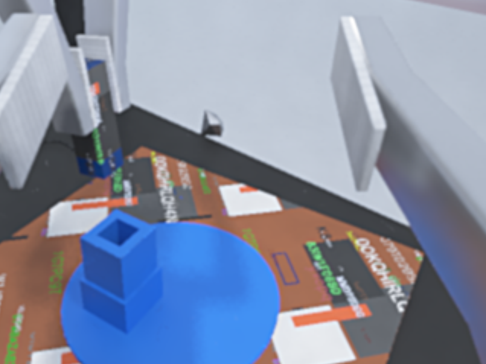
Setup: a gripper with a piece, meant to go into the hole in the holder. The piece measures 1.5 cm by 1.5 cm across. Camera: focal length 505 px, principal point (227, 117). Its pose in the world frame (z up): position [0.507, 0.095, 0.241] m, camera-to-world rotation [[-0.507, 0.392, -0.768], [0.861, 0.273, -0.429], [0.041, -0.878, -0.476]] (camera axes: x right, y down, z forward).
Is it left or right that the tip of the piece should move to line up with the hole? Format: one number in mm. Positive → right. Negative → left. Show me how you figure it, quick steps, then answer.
Tip at (101, 169), hole at (118, 232)
Gap along the axis ≈ 37.5 mm
Pushed straight in, it lands at (107, 228)
Its miss has a component of 10.5 px left
Scale that way ≈ 1.98 px/mm
Offset = 10.5 / 1.98 = 5.3 mm
Final answer: 5.3
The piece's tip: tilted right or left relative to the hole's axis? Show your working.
Tip at (101, 169)
20 mm back along its center line: (94, 133)
If it were straight, that would be at (98, 133)
The difference has a component of 3.8 px left
At about 2.2 px/mm, that's 3.8 / 2.2 = 1.7 mm
Its tail end leans asin(1.7 / 20) = 5° that way, so its tip points right
Final answer: right
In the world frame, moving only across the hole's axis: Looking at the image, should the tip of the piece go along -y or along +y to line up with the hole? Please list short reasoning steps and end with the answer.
Move right ≈ 5.3 mm, along [-0.71, 0.71, 0.00]
Move farther from the camera ≈ -3.7 mm, along [-0.71, -0.71, 0.00]
y: 5.3 × 0.71 + -3.7 × -0.71 = 6.4 mm
Final answer: +y
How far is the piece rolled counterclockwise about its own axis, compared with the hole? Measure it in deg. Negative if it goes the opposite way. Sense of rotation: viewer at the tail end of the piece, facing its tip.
5
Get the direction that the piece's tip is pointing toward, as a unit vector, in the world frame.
[-0.02, 0.11, -0.99]
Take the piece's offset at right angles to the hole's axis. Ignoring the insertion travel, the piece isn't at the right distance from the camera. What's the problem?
It's too far from the camera.
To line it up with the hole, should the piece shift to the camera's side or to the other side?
the camera's side
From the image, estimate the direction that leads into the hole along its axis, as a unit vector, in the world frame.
[0.00, 0.00, -1.00]
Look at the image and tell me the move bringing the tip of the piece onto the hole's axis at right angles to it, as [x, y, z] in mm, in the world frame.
[-1.1, 6.4, 0.0]
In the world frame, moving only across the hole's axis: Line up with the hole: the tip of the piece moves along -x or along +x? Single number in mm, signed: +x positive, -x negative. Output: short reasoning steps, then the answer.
Move right ≈ 5.3 mm, along [-0.71, 0.71, 0.00]
Move farther from the camera ≈ -3.7 mm, along [-0.71, -0.71, 0.00]
x: 5.3 × -0.71 + -3.7 × -0.71 = -1.1 mm
Final answer: -1.1
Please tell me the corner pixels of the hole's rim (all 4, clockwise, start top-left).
(96, 235), (116, 218), (140, 229), (119, 246)
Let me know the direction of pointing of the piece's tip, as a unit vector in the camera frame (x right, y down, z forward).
[0.06, 0.90, 0.44]
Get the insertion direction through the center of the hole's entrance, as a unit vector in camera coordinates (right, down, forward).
[-0.04, 0.88, 0.48]
